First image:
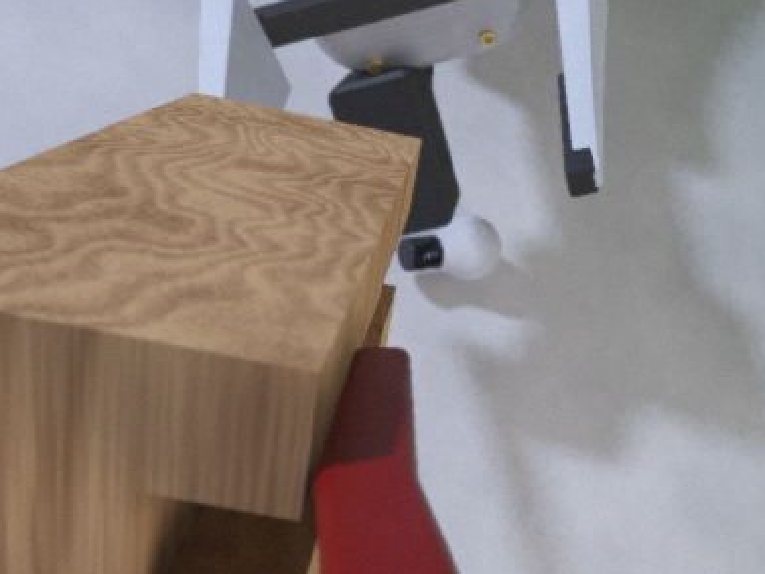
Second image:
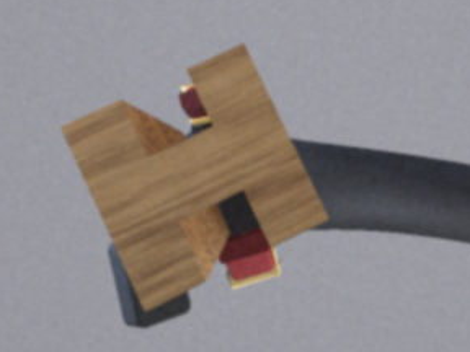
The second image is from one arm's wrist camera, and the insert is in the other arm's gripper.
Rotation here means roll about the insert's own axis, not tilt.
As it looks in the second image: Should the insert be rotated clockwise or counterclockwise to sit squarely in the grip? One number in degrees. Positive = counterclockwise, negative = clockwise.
-11
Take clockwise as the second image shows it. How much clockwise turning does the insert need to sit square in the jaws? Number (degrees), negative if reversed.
11
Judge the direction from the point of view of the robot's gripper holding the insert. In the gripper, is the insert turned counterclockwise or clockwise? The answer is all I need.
clockwise
